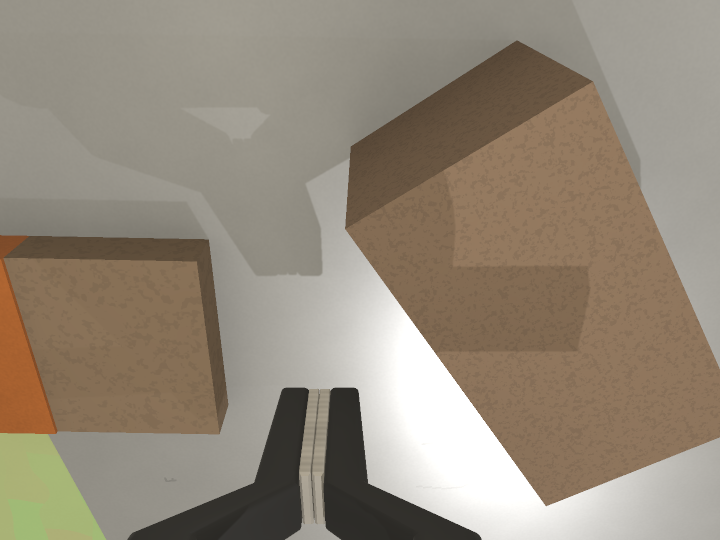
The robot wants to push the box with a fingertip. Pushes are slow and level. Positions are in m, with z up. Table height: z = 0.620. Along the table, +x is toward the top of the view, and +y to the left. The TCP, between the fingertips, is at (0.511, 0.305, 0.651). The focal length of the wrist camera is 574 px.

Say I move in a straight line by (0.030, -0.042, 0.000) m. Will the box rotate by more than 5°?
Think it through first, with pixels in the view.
The push goes from (321, 412) to (521, 300).
In the view, it goes mostly right.
The center of mass is at (531, 275). Projected to the push's height, it's at (541, 294).
The push's line passes through the center of mass.
Pushing right, through the center of mass, slides it with almost no turn.
Answer: No
